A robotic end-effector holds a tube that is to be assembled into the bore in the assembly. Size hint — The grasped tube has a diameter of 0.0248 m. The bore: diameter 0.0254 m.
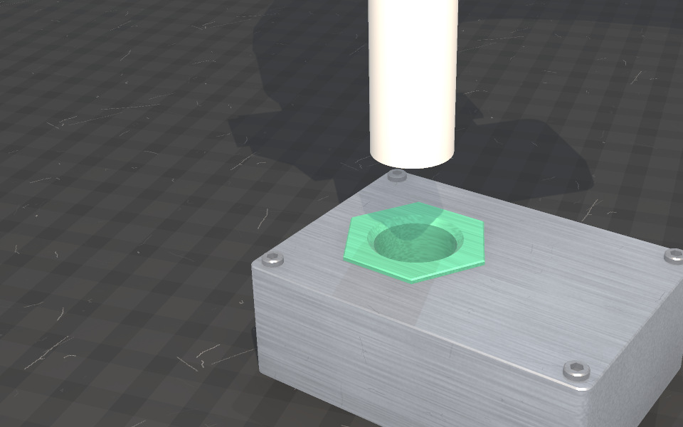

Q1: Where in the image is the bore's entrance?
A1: (415, 237)
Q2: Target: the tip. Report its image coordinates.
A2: (411, 150)
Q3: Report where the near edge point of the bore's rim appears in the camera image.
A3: (415, 259)
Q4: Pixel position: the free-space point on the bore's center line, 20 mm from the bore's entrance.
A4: (415, 178)
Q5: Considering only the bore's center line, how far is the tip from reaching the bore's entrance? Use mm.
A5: 27.2 mm
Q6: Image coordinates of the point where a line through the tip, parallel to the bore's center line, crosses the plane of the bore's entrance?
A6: (411, 230)
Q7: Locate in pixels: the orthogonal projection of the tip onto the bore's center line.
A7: (416, 156)
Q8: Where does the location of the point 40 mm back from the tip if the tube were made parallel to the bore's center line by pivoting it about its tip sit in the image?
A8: (412, 19)
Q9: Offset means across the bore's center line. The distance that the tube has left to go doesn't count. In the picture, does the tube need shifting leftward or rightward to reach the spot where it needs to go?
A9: It needs shifting rightward.
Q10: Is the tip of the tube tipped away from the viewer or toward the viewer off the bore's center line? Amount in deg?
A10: 0 deg
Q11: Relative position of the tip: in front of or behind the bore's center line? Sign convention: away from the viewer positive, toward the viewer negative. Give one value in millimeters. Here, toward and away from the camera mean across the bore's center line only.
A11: +4.3
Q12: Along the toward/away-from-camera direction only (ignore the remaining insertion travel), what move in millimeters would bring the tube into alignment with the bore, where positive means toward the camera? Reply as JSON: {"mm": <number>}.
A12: {"mm": 4.3}
